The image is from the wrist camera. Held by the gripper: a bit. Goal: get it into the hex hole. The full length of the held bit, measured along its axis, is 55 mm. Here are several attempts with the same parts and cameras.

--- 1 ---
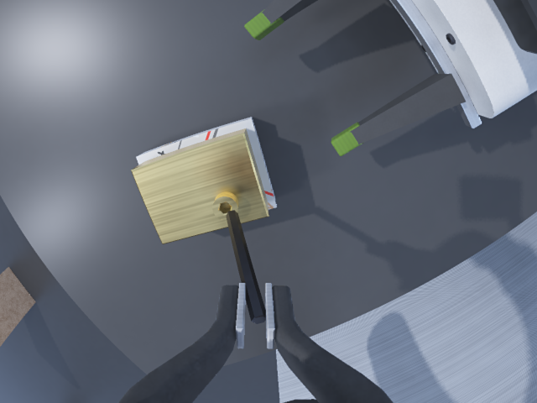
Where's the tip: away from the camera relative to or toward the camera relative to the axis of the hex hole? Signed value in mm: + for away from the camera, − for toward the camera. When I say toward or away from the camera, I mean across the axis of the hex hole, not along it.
-2.3

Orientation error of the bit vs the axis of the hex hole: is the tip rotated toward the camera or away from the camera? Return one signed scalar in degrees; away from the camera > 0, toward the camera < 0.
-13

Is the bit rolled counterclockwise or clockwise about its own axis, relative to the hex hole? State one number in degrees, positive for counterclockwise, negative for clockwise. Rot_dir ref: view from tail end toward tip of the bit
-9

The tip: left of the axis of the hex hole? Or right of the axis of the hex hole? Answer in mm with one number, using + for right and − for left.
3.8

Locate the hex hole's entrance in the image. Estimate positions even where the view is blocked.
(225, 208)

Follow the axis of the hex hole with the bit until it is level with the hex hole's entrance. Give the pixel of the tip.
(233, 206)

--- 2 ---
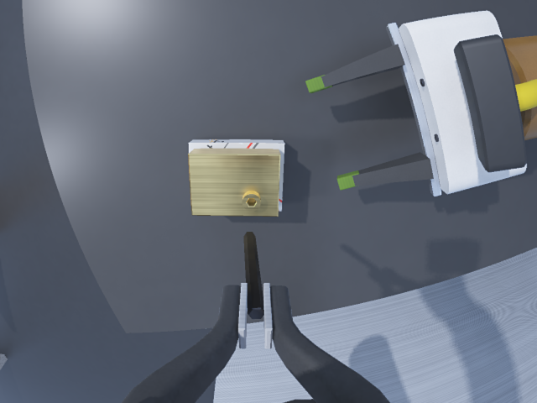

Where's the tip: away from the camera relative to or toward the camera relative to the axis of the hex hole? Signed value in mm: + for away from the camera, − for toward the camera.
-5.2

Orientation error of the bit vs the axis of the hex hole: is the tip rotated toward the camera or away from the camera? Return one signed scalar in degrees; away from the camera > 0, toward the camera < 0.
1

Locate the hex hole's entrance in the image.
(251, 202)

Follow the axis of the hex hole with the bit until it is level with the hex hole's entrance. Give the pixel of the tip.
(251, 195)

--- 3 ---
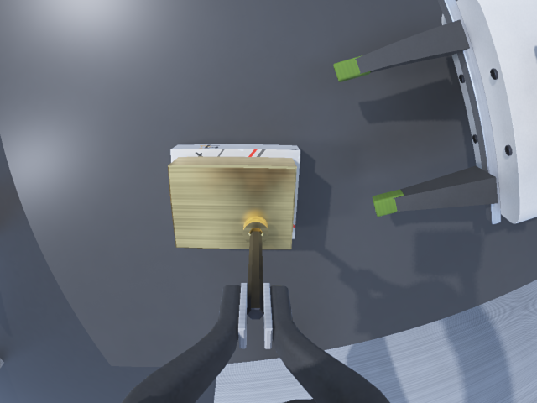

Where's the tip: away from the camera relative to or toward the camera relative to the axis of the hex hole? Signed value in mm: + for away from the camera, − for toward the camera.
0.0

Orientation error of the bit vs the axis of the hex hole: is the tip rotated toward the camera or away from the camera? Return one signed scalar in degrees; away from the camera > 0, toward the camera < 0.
0

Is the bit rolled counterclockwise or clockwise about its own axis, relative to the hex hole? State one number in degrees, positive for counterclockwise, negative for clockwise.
0

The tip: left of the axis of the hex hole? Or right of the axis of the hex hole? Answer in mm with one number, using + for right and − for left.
0.0

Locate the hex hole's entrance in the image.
(255, 233)

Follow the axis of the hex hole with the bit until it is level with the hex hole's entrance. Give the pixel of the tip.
(255, 233)

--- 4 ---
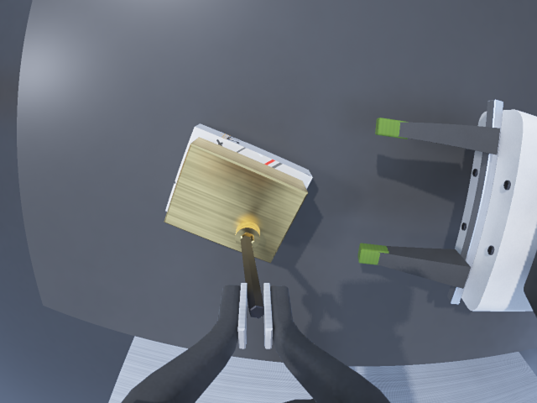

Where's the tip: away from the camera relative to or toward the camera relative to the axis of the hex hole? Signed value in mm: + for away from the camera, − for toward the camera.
-1.4

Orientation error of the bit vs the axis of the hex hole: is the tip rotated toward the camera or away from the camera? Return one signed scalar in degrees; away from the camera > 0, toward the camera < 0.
5

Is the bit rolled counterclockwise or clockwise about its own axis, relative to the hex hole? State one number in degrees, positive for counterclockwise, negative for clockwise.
4

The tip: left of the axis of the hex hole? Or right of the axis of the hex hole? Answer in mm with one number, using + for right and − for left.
-0.7

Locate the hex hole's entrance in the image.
(247, 238)

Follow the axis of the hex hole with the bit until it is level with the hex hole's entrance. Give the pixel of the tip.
(246, 236)

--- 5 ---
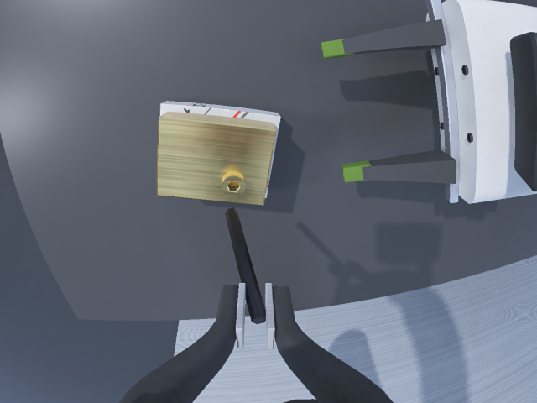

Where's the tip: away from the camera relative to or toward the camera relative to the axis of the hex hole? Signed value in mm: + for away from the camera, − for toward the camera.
1.2

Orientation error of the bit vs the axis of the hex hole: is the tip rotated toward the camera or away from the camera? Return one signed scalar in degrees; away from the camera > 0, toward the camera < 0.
-13

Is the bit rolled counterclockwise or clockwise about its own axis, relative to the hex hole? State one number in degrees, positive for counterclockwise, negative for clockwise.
13

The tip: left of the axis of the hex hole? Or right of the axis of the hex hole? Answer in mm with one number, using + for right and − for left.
-0.9

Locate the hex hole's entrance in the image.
(233, 186)

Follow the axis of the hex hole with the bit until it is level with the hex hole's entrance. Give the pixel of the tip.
(231, 188)

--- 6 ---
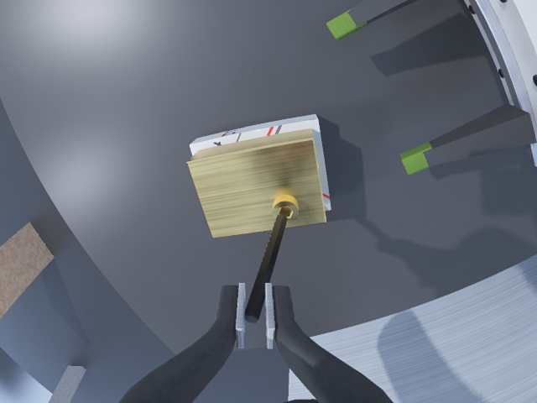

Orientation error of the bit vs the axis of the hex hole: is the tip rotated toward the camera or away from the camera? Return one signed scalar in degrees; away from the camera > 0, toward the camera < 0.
-8

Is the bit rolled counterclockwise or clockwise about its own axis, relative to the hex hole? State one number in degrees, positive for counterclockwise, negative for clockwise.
-1

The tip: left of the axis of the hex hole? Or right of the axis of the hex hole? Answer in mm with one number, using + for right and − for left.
-1.5

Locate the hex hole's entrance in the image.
(285, 212)

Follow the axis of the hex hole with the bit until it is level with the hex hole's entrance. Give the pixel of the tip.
(282, 212)

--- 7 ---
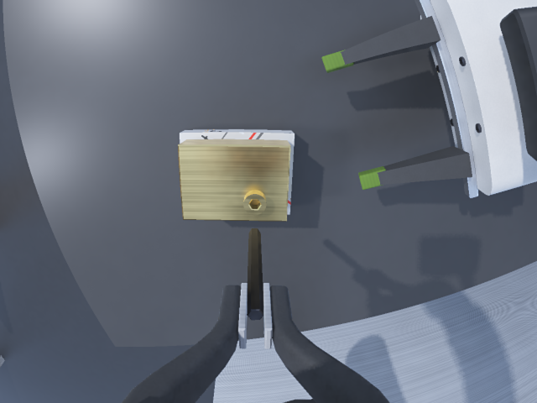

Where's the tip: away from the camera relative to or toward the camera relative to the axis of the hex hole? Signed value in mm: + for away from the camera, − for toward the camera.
4.7

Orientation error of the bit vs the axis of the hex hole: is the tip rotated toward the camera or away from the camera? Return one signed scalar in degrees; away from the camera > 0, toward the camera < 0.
-2

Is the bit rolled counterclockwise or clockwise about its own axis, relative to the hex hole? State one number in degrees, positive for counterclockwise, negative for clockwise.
2

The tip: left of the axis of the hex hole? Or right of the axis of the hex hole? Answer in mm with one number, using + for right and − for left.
0.2

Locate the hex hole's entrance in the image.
(254, 204)

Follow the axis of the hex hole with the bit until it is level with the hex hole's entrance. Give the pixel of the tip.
(255, 212)

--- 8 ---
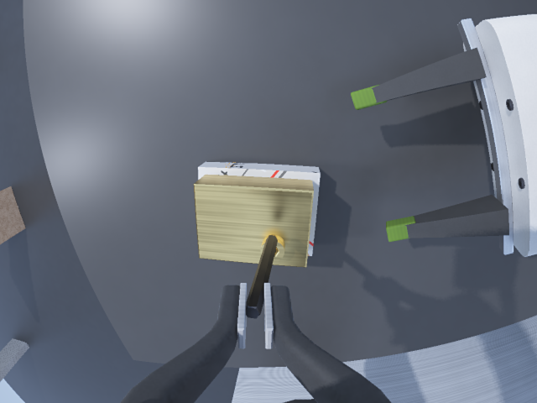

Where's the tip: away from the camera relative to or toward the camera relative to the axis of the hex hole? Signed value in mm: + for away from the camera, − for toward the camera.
-10.6

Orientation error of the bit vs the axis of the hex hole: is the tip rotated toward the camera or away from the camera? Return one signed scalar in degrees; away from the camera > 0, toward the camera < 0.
1

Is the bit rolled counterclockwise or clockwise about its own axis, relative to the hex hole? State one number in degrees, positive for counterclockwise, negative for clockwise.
0

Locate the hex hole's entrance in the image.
(272, 251)

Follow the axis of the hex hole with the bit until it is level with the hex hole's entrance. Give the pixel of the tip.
(273, 233)
